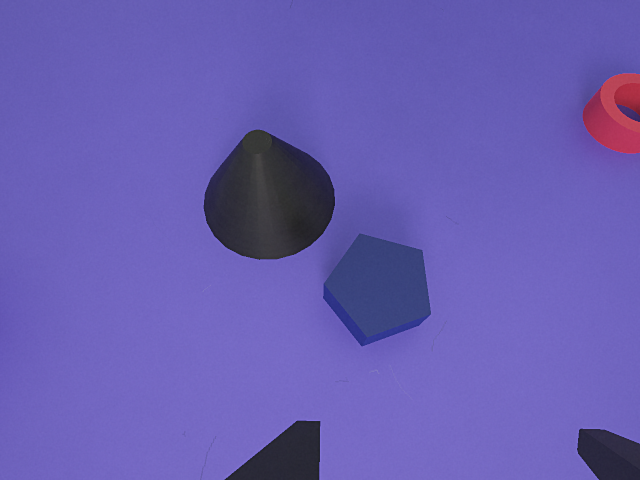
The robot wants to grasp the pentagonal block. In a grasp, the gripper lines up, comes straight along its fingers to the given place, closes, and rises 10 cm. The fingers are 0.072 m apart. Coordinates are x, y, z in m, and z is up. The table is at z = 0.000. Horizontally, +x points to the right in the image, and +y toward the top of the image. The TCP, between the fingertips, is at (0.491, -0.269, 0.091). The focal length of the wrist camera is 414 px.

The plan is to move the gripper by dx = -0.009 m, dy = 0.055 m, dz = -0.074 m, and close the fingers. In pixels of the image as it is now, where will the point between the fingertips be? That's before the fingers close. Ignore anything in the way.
(373, 309)

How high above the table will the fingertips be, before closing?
0.017 m

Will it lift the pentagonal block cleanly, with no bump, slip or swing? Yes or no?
Yes

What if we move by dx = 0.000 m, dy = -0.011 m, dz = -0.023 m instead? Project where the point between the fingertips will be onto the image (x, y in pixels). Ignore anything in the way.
(432, 471)

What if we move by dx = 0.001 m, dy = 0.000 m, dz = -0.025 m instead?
(430, 433)

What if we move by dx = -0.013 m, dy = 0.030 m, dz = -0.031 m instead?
(379, 346)

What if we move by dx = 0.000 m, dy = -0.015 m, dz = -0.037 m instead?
(423, 478)

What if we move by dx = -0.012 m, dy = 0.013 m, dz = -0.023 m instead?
(389, 393)

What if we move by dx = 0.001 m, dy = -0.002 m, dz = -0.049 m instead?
(415, 438)
